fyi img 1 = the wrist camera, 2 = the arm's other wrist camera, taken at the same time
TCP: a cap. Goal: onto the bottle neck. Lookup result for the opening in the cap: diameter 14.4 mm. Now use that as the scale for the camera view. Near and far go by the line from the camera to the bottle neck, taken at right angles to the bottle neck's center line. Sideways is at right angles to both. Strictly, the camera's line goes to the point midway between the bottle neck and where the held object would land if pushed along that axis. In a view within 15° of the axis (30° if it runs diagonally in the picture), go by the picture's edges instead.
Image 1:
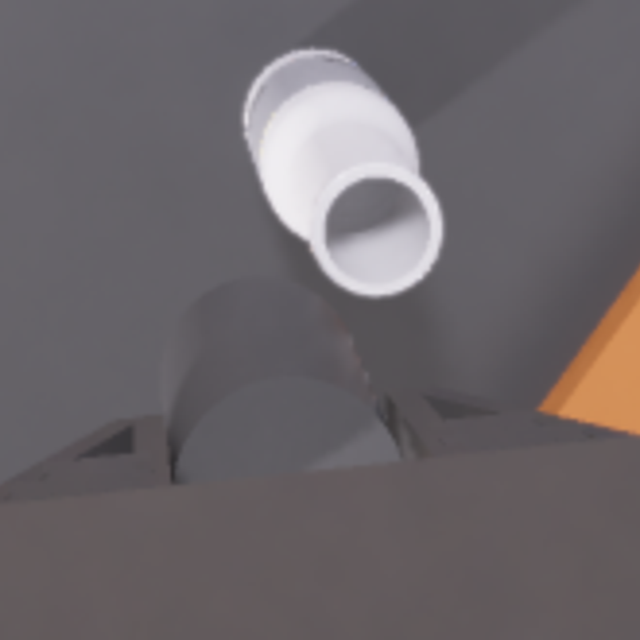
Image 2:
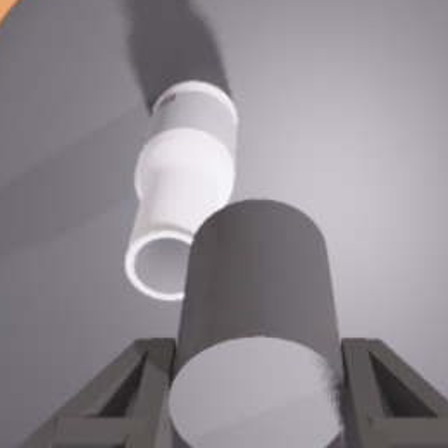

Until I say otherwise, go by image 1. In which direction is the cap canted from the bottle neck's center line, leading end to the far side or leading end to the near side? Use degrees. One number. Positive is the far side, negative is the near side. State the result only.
0
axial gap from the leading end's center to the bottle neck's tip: 9 mm
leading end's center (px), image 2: [258, 255]
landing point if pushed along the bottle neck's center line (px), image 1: [249, 338]
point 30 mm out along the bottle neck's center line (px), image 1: [444, 349]
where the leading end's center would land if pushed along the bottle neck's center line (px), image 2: [258, 215]
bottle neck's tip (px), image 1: [377, 230]
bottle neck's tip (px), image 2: [168, 266]
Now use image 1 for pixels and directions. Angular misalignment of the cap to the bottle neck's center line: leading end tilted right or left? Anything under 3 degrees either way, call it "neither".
neither
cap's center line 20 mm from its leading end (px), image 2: [258, 380]
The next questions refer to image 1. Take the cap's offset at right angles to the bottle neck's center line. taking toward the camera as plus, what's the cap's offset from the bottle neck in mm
-5 mm
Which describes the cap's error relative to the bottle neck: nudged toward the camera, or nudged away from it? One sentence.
It's nudged away from the camera.
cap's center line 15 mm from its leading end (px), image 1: [277, 448]
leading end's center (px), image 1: [258, 374]
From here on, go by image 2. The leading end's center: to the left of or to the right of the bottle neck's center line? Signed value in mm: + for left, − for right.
-12
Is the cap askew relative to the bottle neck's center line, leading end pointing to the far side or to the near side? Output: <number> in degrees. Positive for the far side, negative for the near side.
0
